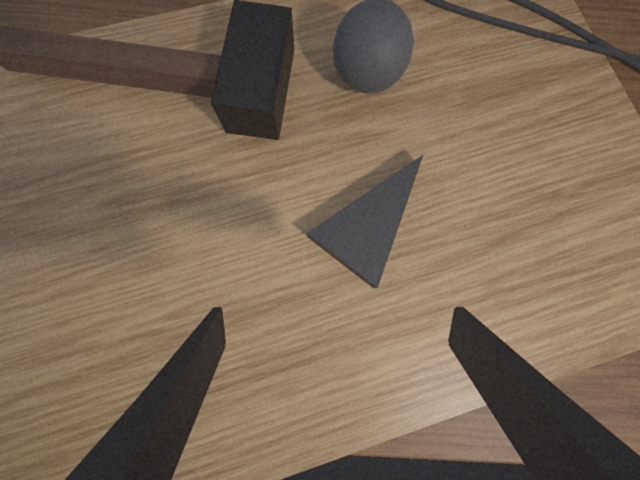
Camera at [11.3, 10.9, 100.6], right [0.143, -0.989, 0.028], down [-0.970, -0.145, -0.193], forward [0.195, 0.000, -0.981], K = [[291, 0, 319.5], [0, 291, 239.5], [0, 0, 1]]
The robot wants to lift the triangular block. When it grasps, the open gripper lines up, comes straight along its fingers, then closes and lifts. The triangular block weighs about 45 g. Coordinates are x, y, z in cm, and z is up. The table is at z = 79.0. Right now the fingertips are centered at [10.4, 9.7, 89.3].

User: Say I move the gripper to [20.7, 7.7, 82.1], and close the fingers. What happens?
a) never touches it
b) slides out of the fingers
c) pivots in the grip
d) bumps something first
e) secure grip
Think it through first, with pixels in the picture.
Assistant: Open fingertips: [315, 163] and [438, 165]
Their height above the table: 3.1 cm
Way in: clear.
Between the pads: nothing. They close 1.2 cm short of it.
Answer: a

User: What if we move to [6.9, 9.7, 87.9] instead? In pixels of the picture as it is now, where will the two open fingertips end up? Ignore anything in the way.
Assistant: [216, 411] and [429, 409]

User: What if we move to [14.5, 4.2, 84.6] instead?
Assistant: [363, 255] and [513, 256]

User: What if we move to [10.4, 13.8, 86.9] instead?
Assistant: [150, 307] and [338, 307]

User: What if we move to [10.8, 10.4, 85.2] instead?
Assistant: [236, 307] and [401, 307]
